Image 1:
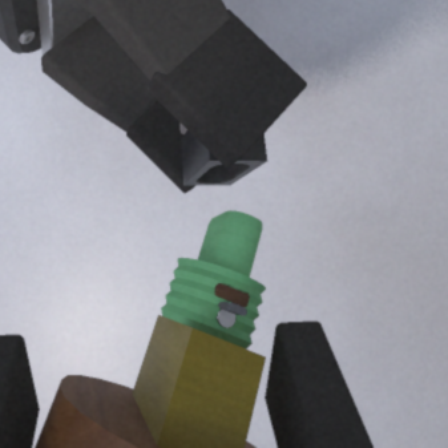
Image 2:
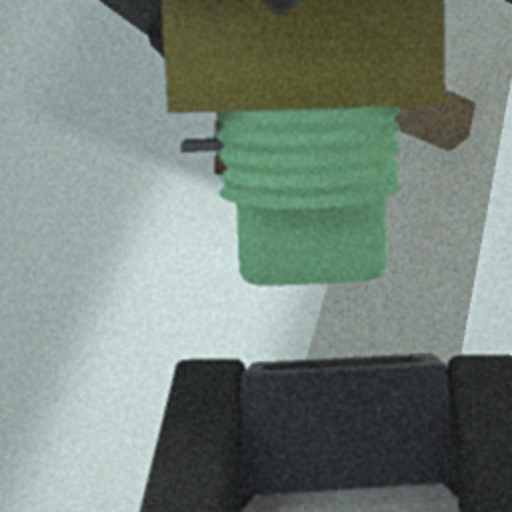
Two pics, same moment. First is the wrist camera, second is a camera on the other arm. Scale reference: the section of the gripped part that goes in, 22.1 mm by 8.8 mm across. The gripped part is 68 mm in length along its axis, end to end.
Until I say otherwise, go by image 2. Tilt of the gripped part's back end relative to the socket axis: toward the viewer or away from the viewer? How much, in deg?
22° toward
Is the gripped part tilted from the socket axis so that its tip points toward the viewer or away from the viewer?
Away
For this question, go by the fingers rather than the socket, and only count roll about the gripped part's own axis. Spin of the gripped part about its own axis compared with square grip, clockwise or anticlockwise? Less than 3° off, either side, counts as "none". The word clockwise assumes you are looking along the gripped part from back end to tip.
Clockwise
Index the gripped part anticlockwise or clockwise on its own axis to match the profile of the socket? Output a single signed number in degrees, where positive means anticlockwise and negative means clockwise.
0
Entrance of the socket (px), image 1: [221, 174]
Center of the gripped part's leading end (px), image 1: [235, 221]
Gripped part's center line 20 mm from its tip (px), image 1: [210, 305]
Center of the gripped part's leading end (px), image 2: [313, 272]
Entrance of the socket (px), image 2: [343, 363]
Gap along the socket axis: 12.4 mm
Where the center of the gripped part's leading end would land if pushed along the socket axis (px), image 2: [316, 363]
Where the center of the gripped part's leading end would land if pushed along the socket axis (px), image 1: [230, 171]
